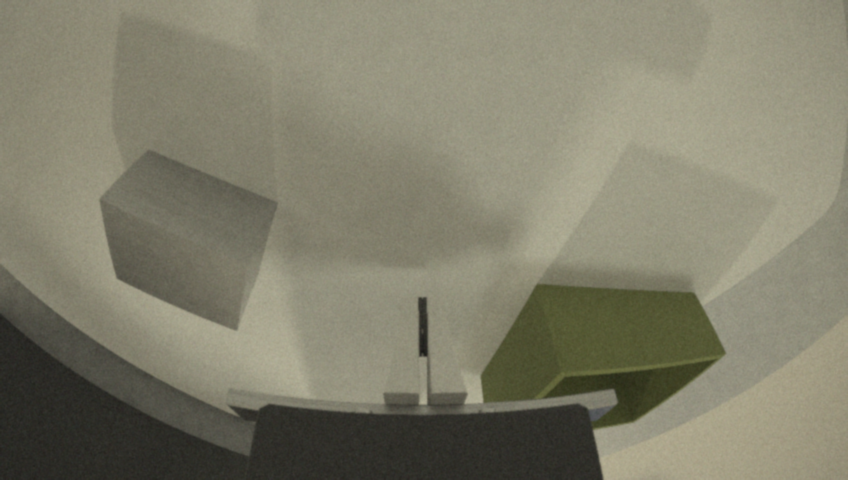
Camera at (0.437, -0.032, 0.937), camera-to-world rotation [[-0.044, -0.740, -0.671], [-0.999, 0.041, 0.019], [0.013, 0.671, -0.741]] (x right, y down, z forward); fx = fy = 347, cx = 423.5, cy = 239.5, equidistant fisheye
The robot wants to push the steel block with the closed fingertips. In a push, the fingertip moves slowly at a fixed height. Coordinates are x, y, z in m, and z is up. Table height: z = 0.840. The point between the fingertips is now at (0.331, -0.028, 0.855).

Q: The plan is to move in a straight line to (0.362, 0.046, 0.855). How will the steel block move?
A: It slides along with almost no turn.

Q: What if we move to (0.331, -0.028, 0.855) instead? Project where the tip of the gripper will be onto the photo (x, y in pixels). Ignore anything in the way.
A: (422, 299)

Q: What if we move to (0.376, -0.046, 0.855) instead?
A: (475, 204)

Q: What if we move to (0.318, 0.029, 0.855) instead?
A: (295, 320)

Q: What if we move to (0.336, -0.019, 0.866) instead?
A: (395, 317)

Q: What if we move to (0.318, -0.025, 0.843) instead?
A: (416, 297)
